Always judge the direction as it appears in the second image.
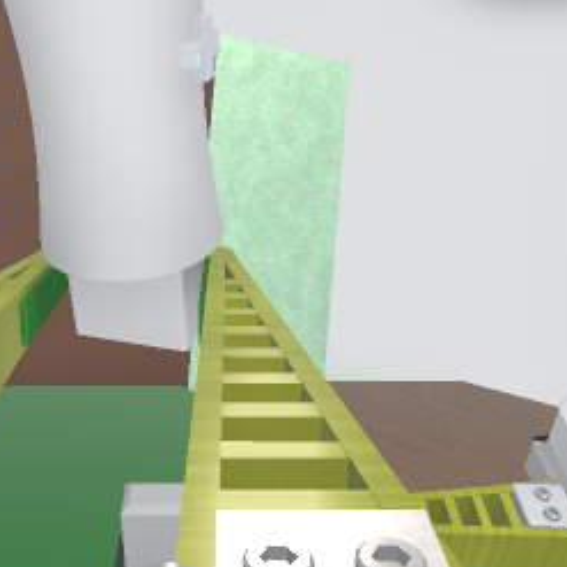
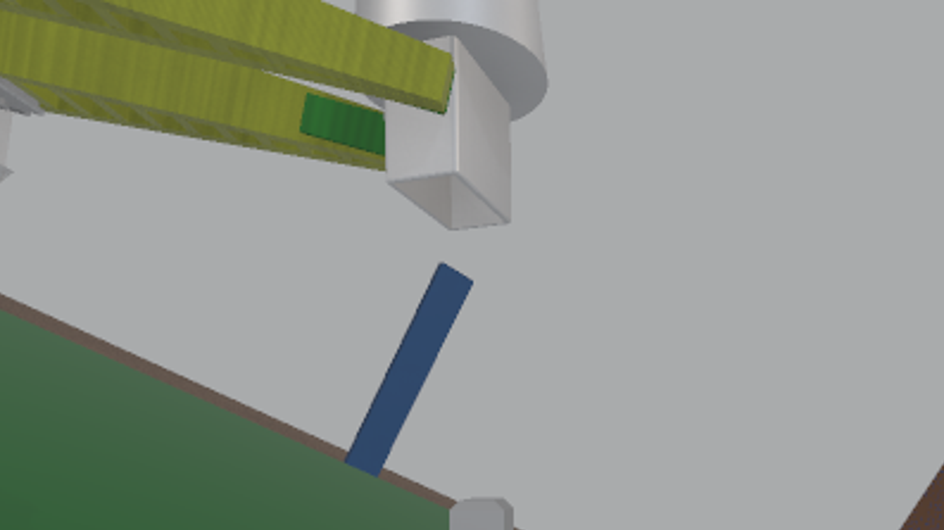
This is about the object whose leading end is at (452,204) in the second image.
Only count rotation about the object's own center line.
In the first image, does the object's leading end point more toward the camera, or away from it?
Away

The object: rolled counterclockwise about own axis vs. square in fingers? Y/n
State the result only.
Yes

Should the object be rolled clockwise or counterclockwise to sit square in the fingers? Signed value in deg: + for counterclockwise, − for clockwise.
-18
